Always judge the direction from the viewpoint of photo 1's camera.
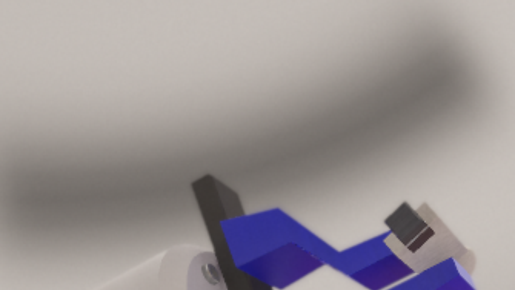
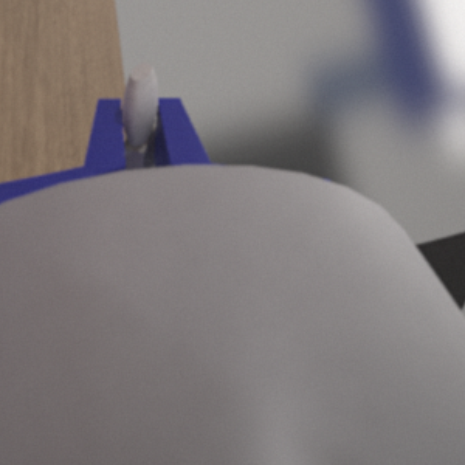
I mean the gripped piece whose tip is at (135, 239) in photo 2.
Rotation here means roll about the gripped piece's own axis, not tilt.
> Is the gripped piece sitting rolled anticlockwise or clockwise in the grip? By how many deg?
18° anticlockwise
